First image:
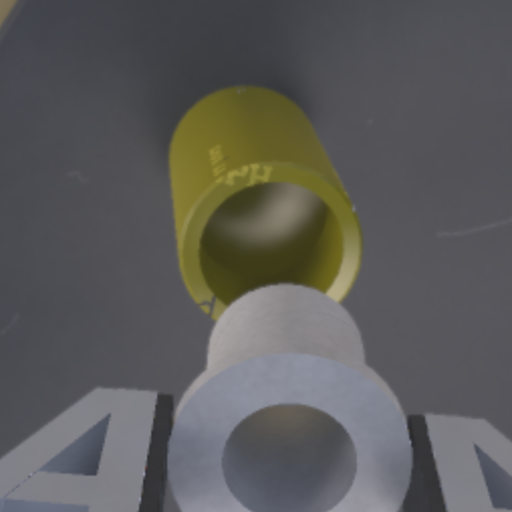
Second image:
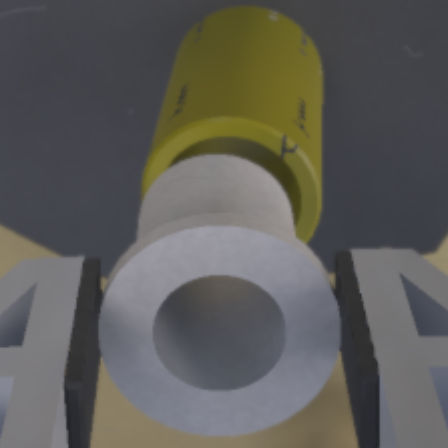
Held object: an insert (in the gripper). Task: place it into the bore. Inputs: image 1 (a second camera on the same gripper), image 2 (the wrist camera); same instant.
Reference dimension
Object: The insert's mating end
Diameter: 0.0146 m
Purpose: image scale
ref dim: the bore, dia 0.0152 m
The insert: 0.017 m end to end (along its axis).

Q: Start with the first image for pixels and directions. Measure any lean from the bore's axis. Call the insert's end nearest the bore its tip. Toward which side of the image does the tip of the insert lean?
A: Right

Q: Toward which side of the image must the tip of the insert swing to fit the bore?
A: Left

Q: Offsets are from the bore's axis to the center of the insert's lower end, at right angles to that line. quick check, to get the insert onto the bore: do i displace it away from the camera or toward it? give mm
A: toward the camera, 4.9 mm

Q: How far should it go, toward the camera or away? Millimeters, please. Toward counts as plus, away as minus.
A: +4.9 mm

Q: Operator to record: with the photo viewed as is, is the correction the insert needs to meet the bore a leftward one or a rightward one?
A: Rightward

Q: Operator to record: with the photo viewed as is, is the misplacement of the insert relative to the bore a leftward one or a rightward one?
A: Leftward

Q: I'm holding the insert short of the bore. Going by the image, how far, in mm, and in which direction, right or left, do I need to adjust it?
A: 1.5 mm, right
